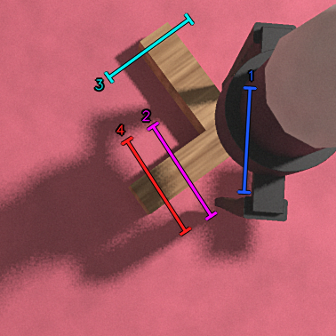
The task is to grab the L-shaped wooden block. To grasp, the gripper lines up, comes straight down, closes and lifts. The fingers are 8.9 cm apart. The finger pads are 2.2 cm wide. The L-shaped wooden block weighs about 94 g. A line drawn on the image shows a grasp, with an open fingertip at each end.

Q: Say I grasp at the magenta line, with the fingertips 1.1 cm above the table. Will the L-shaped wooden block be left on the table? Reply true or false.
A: false
